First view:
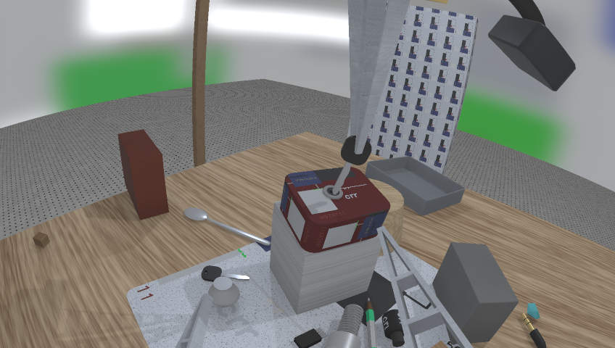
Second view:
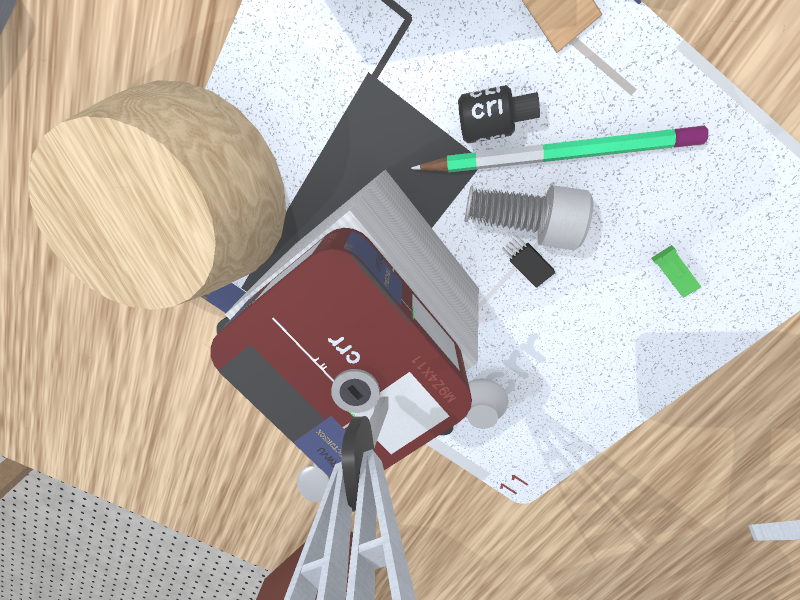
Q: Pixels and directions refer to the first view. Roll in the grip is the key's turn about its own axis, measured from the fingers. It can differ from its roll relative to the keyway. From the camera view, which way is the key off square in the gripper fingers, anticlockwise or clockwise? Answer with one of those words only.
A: clockwise
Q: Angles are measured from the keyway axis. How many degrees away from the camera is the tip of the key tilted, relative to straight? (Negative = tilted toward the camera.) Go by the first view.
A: -6.6°
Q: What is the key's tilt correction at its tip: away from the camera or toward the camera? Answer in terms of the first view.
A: The tip needs 6.6° away from the camera.
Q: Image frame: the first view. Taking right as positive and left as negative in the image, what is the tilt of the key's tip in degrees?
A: -9.0°
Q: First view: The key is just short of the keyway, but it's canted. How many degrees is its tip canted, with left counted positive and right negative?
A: +9.0°
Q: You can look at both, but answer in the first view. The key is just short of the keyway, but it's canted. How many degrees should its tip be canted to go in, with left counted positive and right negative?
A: -9.0°
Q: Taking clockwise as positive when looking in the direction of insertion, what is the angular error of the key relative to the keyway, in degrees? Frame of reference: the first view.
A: 31.2°
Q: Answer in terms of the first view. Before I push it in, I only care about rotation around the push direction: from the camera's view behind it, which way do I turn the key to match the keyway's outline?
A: Counterclockwise
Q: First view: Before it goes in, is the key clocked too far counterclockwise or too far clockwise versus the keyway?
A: clockwise
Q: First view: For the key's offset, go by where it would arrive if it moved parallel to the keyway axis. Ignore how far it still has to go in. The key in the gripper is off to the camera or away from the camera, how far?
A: To the camera, 11.8 mm.
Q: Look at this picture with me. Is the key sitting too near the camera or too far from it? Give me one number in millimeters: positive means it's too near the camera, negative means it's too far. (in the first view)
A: +11.8 mm
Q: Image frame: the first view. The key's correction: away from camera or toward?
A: Away from the camera.
